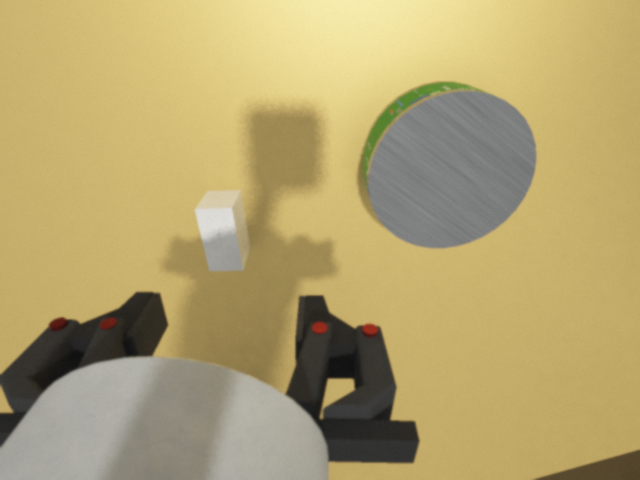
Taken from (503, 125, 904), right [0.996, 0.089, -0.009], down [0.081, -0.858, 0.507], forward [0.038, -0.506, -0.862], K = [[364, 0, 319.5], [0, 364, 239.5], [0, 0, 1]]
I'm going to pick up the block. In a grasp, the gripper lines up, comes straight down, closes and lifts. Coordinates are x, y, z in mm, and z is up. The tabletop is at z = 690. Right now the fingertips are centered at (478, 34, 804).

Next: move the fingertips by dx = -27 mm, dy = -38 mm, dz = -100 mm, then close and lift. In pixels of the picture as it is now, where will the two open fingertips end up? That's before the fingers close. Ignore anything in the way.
(188, 246) and (262, 248)

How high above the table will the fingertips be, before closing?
14 mm

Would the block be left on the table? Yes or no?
No

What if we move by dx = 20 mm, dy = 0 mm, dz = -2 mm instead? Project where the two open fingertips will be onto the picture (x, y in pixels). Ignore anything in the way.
(221, 308) and (353, 311)

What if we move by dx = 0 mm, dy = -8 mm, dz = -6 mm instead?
(173, 313) and (298, 315)
